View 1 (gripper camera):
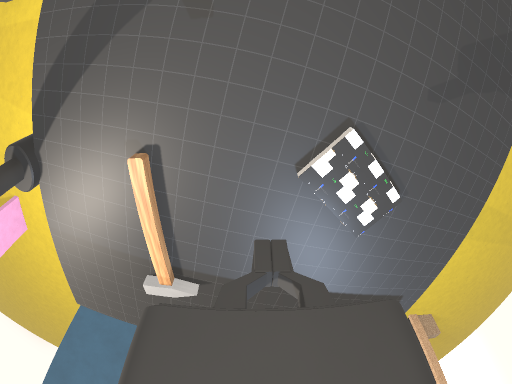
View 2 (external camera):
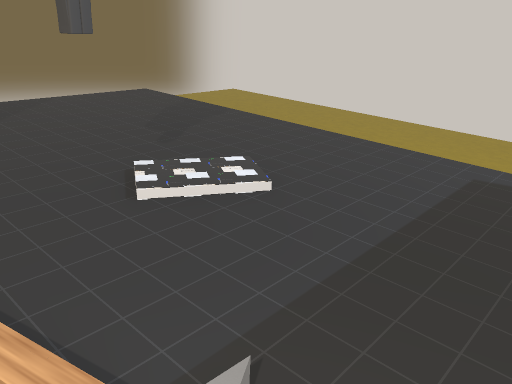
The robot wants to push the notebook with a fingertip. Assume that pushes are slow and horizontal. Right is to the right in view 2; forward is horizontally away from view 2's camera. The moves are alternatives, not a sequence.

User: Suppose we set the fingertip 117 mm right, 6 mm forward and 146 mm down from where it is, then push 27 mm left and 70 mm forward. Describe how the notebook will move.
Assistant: It slides along with almost no turn.

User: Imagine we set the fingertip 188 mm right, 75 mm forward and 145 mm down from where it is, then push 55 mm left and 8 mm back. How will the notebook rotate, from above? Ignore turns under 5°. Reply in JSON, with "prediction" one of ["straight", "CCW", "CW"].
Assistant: {"prediction": "CW"}

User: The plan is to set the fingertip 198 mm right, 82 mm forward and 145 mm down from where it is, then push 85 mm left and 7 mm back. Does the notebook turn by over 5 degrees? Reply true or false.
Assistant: true

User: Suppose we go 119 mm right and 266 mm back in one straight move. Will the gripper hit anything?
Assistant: No.

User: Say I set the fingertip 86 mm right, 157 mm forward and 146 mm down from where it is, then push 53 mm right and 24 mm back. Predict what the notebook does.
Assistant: It slides, and turns clockwise by about 20° (seen from above).

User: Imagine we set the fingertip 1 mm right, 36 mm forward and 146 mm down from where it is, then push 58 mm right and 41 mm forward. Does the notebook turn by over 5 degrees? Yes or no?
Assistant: No

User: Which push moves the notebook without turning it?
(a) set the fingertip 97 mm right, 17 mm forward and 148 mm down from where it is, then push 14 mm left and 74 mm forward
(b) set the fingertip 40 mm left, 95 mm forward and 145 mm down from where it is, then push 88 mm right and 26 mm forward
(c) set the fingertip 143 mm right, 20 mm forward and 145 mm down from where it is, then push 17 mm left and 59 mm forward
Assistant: (a)

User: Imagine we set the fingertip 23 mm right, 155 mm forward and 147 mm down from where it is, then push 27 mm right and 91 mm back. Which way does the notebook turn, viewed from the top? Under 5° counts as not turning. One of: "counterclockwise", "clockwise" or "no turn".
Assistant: counterclockwise

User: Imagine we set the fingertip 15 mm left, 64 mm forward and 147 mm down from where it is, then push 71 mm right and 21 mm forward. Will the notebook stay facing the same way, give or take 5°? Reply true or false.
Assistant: true

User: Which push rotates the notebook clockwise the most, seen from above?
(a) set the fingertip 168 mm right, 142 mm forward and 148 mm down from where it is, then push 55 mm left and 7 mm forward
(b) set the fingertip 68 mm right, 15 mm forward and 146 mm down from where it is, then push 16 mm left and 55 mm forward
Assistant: (b)

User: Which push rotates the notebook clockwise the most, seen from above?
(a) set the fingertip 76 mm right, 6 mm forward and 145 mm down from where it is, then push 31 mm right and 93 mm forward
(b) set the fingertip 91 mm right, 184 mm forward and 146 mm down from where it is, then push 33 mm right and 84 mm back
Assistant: (b)
